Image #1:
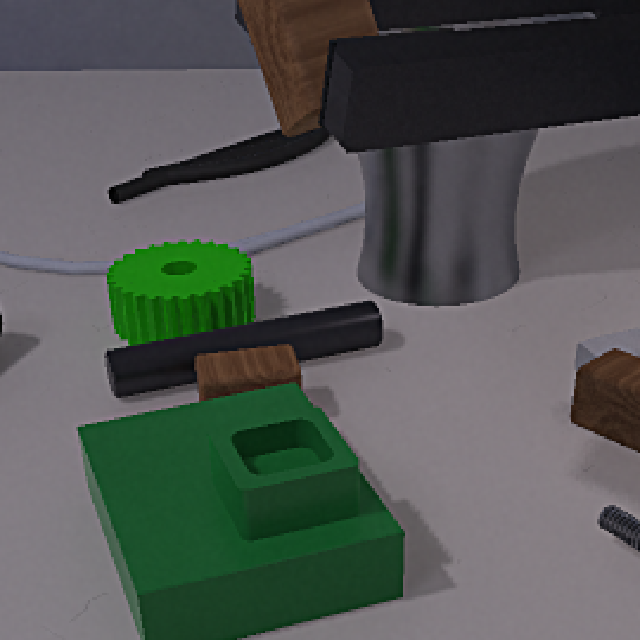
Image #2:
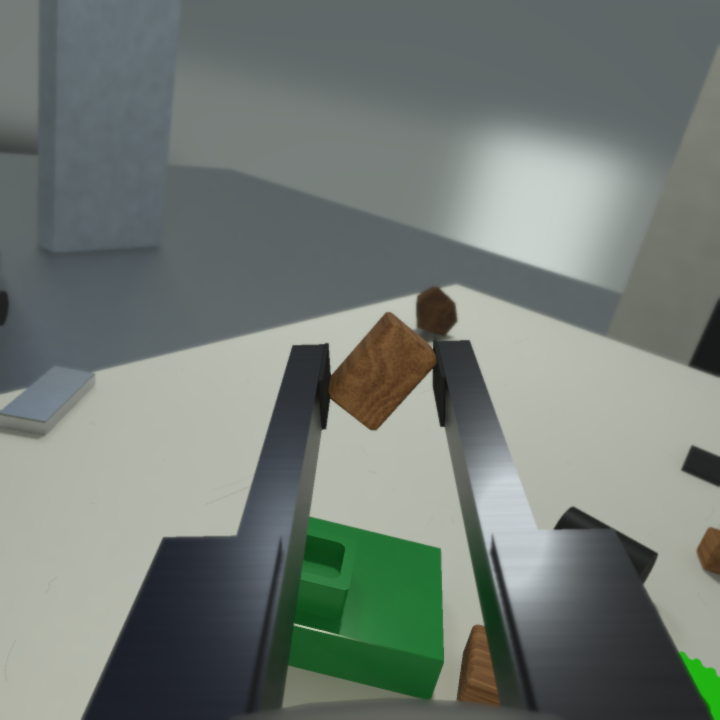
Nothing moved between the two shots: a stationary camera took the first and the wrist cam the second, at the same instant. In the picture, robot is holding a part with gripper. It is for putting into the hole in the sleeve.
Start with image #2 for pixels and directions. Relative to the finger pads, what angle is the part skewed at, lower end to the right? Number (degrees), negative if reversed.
-42
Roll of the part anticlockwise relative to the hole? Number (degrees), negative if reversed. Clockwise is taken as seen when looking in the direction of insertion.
5
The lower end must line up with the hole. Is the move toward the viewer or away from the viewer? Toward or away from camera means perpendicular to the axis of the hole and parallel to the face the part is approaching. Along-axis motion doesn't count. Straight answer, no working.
away
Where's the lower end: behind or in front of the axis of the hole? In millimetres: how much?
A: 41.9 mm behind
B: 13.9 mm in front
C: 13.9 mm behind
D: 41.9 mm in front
B
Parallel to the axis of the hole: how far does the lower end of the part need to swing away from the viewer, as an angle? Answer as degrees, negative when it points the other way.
10
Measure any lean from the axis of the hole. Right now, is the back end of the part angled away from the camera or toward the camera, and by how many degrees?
Away from the camera, 10 degrees
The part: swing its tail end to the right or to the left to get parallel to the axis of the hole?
left
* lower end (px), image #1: [339, 114]
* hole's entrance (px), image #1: [281, 446]
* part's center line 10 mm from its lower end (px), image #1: [320, 57]
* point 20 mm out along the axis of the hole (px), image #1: [277, 360]
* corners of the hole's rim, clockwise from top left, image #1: [226, 433], [308, 416], [338, 459], [252, 478]
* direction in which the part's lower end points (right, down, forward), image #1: [0.34, 0.91, 0.22]
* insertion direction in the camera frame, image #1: [0.06, 0.79, 0.62]
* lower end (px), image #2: [350, 405]
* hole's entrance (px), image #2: [316, 555]
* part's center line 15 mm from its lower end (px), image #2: [385, 366]
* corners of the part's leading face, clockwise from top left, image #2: [329, 380], [369, 412], [372, 432], [328, 397]
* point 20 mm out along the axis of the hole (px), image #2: [327, 507]
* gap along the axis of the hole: 65.2 mm
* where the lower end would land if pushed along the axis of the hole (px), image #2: [309, 583]
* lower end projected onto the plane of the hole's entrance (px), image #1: [342, 431]
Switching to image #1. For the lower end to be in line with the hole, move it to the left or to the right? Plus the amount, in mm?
13.1 mm left
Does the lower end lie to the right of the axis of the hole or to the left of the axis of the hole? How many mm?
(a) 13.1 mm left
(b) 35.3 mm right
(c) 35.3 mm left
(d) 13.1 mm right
d
